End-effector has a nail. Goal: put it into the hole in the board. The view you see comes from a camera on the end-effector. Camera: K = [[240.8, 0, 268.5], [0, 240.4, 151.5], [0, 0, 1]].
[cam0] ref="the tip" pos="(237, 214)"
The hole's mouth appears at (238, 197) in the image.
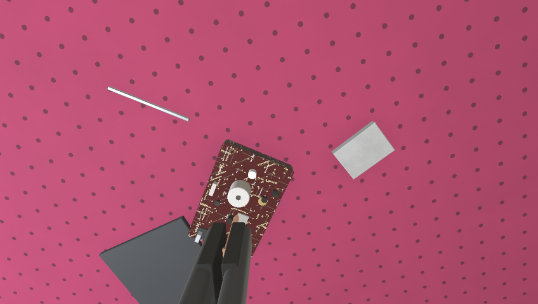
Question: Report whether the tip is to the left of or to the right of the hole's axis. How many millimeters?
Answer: Right, 2.2 mm
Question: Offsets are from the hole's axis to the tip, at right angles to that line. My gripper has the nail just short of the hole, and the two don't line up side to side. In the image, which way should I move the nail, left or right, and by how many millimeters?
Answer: Left, 2.2 mm
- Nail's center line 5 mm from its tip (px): (236, 218)
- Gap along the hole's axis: 22.0 mm
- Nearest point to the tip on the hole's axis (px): (234, 213)
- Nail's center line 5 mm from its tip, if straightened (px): (236, 218)
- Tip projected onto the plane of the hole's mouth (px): (241, 198)
